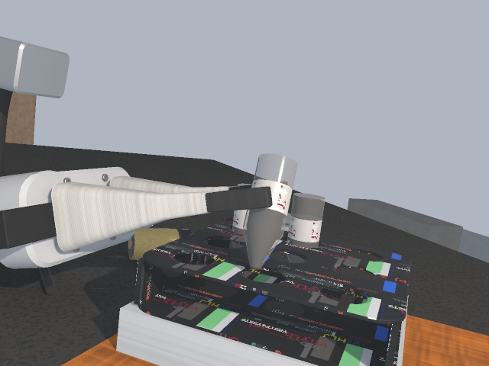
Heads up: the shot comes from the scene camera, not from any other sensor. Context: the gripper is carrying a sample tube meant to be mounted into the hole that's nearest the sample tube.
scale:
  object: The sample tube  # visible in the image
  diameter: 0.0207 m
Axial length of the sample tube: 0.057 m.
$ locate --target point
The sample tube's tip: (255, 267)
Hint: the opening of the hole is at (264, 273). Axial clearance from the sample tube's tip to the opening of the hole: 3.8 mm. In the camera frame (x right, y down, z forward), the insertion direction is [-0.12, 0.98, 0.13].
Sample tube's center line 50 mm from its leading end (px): (275, 172)
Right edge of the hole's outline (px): (286, 276)
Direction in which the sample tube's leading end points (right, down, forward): [-0.22, 0.94, -0.25]
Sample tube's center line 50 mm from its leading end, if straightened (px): (267, 168)
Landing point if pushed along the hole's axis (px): (254, 274)
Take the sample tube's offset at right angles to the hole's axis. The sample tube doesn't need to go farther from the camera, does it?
Yes, it does.
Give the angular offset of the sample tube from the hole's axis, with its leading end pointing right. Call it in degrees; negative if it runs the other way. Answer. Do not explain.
-4.6
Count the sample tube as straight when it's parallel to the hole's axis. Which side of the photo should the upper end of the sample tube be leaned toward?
The left.
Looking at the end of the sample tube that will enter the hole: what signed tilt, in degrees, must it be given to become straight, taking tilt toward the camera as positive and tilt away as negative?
-22.2°
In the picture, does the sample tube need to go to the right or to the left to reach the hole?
It needs to go to the right.
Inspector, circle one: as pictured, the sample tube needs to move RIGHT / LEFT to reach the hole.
Right
